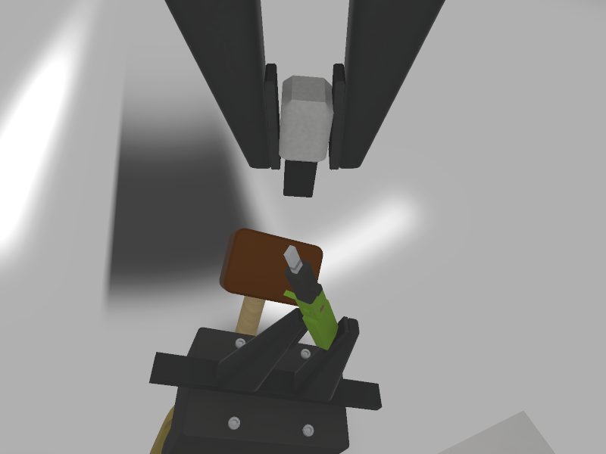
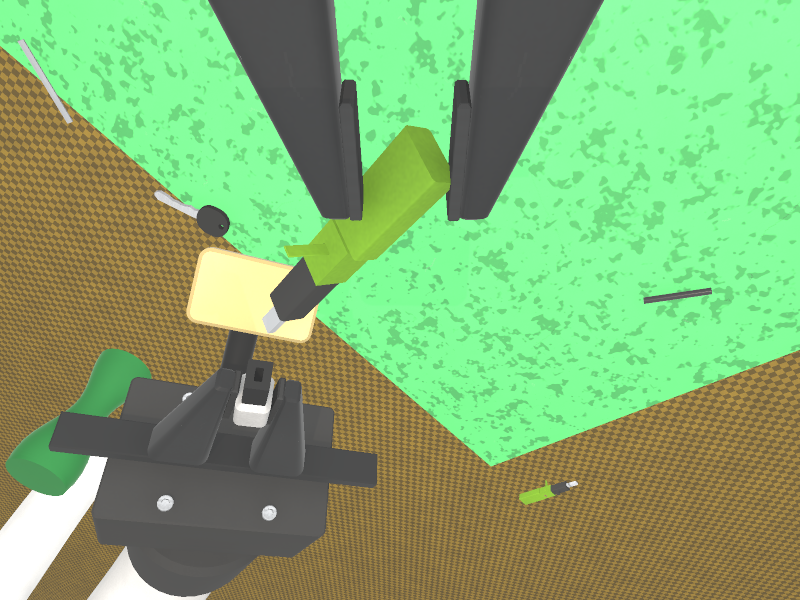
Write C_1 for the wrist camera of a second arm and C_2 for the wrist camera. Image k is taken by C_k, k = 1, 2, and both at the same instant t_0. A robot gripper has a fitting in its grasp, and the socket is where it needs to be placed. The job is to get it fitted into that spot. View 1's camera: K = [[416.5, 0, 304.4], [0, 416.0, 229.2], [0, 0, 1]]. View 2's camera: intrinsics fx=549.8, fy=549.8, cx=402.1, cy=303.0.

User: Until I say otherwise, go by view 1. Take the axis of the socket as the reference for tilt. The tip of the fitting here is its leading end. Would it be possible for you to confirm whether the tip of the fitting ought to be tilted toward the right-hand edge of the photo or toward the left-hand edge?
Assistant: It ought to be tilted toward the right-hand edge.

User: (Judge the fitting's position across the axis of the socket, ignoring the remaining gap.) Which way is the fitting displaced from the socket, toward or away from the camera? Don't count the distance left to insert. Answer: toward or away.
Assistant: away

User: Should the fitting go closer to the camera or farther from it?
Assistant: Closer
